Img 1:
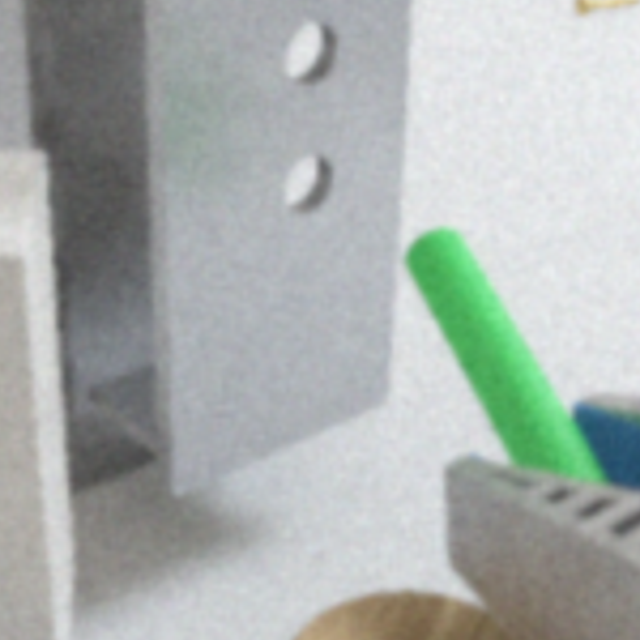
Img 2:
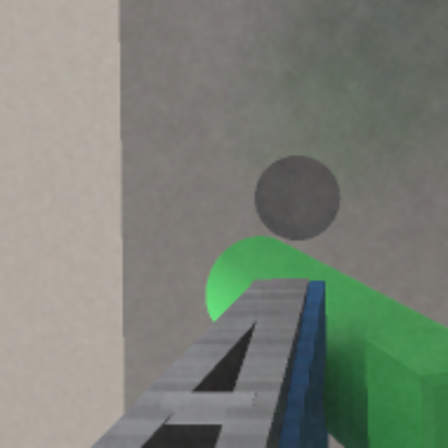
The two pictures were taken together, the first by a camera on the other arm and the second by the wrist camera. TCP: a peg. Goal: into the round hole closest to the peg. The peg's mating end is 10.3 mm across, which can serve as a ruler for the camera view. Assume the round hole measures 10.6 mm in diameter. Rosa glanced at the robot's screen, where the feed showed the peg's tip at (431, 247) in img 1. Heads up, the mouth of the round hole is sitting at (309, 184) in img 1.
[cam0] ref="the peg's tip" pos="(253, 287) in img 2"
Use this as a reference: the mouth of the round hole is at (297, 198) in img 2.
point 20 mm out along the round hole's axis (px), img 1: (390, 228)
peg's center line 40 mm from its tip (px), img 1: (533, 428)
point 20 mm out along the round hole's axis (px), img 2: (275, 259)
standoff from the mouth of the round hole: 28.2 mm
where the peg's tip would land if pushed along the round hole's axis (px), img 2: (287, 195)
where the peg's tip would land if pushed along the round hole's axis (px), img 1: (315, 184)
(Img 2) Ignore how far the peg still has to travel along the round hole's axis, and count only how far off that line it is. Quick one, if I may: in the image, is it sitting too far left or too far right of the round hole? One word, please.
left
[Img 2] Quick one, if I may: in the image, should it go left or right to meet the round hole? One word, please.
right
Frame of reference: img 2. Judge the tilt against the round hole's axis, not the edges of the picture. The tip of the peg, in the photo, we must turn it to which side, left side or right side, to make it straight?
right
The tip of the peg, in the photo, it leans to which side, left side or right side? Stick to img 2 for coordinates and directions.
left
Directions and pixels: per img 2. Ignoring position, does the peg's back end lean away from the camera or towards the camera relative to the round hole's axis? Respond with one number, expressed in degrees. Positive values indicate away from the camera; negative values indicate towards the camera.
-19
